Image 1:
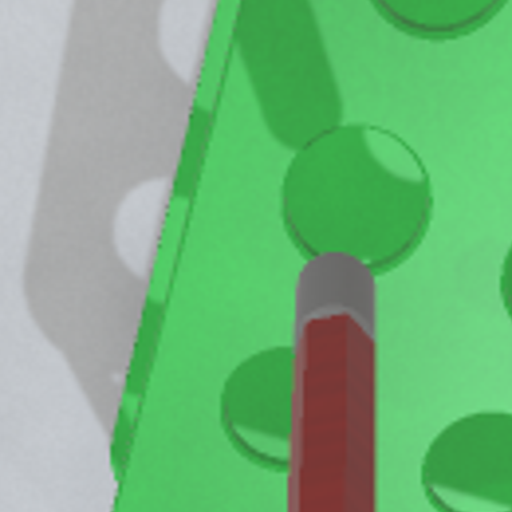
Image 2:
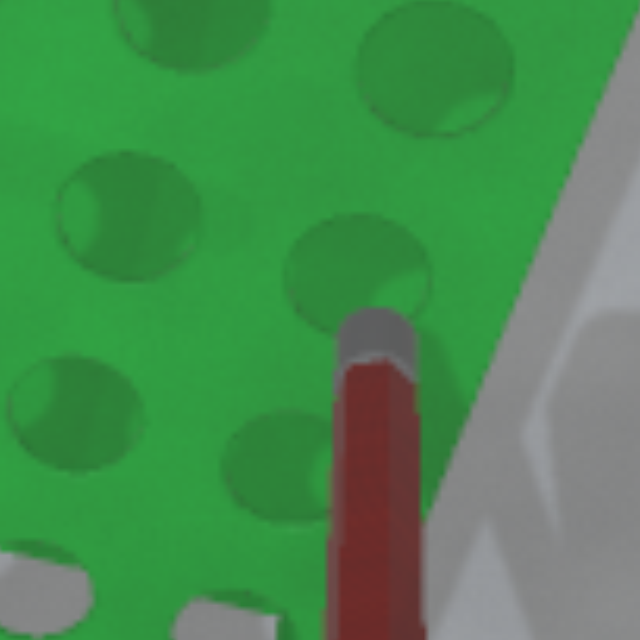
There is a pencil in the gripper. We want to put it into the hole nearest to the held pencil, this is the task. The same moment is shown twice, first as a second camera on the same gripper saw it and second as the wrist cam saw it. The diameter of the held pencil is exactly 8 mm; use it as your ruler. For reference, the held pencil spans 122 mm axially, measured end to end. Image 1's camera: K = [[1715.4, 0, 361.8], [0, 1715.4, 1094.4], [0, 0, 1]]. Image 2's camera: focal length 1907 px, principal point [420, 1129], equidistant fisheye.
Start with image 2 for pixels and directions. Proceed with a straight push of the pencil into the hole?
Yes. It's lined up and straight, so guide it straight in.
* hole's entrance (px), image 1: [356, 204]
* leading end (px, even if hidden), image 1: [335, 286]
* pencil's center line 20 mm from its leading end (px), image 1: [333, 395]
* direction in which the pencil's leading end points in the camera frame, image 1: [0.00, -0.80, 0.61]
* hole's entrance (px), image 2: [357, 282]
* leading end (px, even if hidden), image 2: [376, 338]
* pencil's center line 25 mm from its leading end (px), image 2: [375, 460]
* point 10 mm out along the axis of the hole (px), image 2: [356, 321]
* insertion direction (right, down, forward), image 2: [-0.01, -0.76, 0.64]
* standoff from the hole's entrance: 15.5 mm
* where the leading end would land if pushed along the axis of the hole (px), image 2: [378, 275]
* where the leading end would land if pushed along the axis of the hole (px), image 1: [336, 211]
